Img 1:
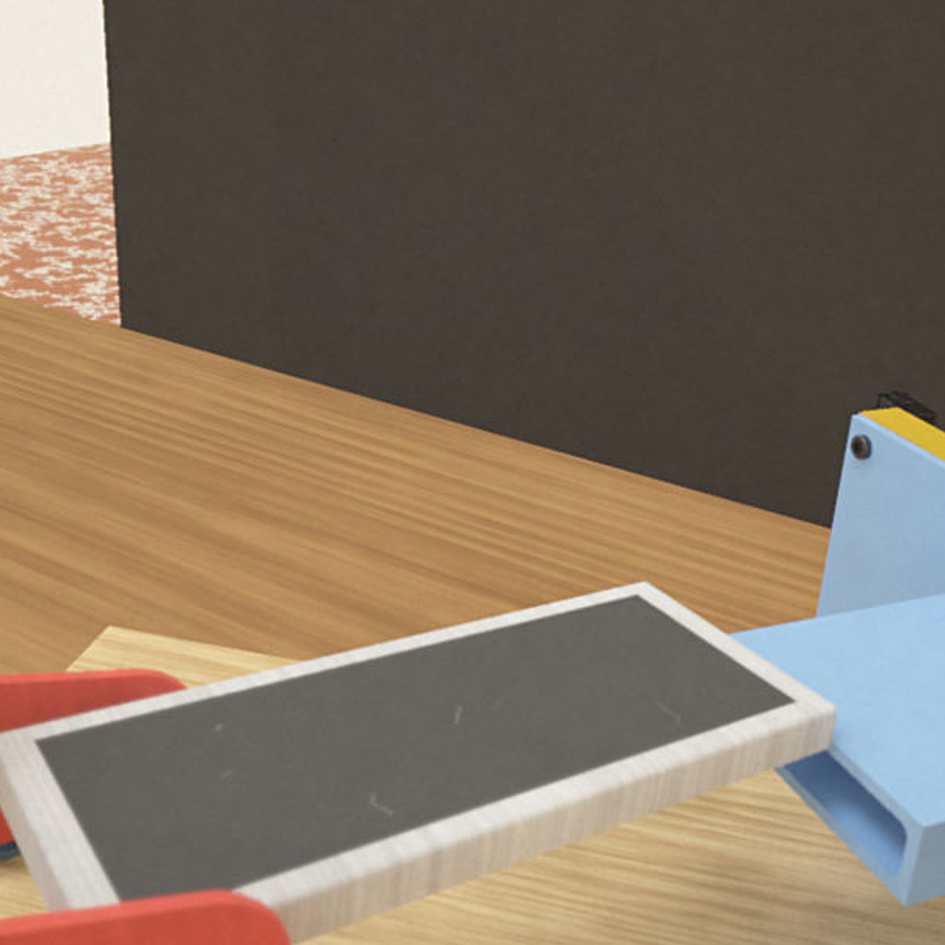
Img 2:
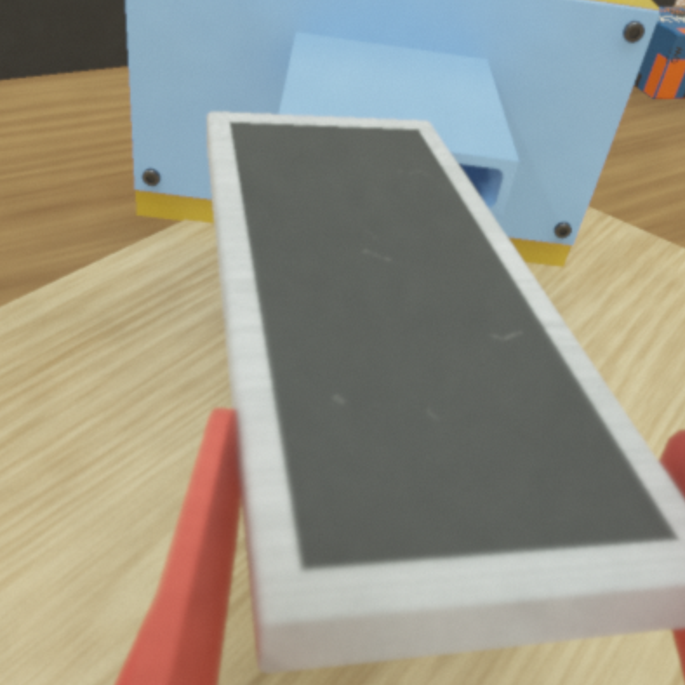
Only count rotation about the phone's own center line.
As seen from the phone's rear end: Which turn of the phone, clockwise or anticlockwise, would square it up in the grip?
Anticlockwise
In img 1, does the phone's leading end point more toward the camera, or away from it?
Away
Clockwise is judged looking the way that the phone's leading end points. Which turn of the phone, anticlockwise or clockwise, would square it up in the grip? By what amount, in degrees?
Anticlockwise, 4 deg
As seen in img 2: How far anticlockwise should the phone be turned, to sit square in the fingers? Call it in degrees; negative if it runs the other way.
4
